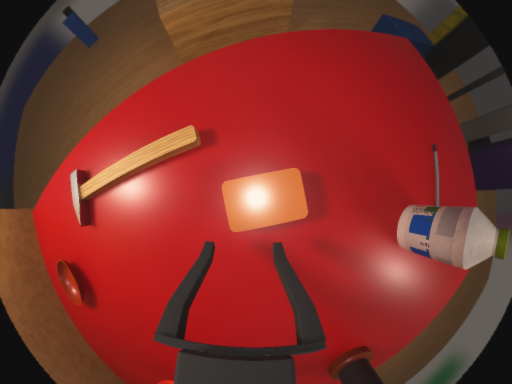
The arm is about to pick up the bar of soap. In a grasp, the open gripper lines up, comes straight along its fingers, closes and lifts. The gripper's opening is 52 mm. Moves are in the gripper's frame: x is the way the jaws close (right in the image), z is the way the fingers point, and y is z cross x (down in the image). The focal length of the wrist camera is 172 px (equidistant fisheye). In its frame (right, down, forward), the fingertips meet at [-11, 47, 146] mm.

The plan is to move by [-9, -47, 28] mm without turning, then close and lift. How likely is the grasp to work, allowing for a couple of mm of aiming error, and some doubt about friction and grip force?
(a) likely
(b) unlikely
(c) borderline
b
